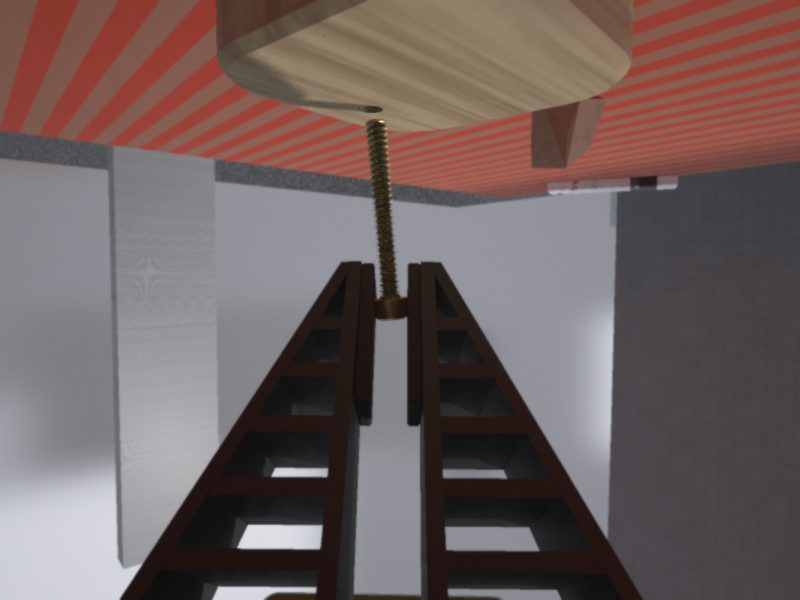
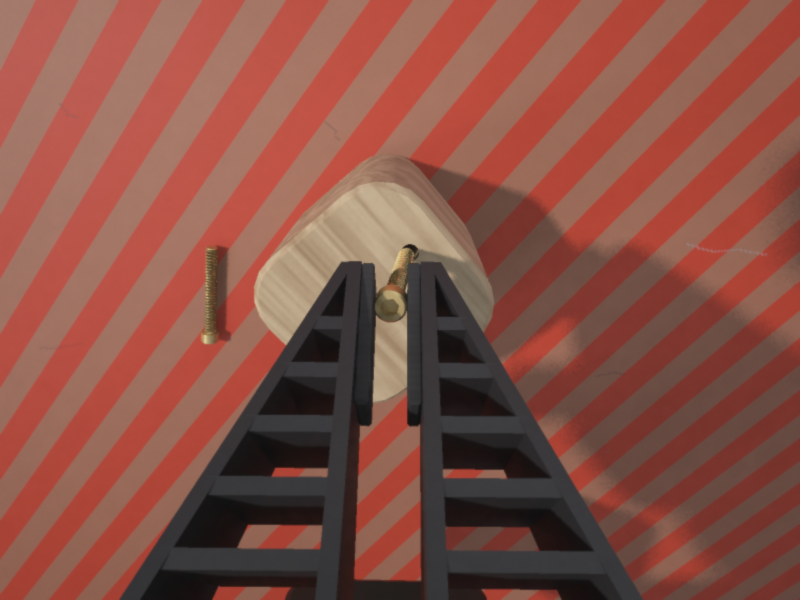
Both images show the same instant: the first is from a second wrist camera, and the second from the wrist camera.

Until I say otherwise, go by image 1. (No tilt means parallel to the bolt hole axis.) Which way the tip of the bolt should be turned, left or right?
It should be turned to the right.

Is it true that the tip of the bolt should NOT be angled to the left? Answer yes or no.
yes

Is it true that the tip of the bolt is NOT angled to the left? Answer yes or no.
no

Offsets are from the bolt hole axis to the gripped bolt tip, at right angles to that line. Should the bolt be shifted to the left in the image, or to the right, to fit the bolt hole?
It should be shifted to the left.

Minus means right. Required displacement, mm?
1 mm

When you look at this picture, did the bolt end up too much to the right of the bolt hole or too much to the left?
right

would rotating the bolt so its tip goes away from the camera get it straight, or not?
yes

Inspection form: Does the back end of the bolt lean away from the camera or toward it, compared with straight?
The back end leans 2° away from the camera.

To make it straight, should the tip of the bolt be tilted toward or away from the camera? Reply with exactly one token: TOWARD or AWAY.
AWAY
